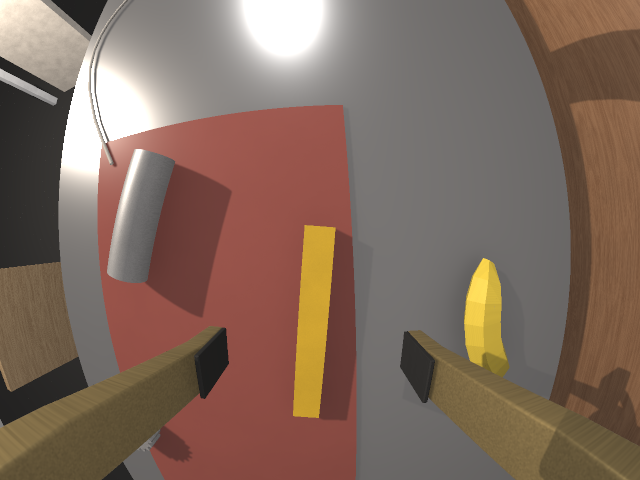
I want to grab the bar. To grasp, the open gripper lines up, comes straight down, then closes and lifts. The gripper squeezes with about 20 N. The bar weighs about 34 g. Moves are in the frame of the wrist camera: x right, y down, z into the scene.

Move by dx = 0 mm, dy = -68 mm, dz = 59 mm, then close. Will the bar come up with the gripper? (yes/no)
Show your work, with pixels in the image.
Open fingertips: [253, 214] and [378, 217]
Their height above the table: 7 mm
Way in: clear.
The fingers overlap it by 7 mm from their tips.
Width at the pads: 19 mm
Once gripped, the pads press on it head-on.
Weight: about 34 g
Center of mass: [312, 330], 71 mm horizontally from the middle of where it's gripped
The pads can hold that.
Answer: yes

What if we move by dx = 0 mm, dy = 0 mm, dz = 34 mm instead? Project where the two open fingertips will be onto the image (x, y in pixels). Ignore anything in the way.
[245, 325] and [385, 328]

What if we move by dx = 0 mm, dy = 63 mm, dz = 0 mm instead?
[241, 442] and [389, 444]

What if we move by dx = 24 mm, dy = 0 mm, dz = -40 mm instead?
[258, 393] and [487, 379]

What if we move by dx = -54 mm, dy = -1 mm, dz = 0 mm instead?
[138, 332] and [288, 351]

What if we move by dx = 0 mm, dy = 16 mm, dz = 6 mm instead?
[234, 370] and [396, 373]

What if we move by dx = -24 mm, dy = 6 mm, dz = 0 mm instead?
[186, 351] and [353, 363]

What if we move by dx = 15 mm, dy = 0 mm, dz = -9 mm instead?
[252, 356] and [436, 353]

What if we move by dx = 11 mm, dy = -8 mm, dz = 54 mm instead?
[268, 305] and [394, 306]
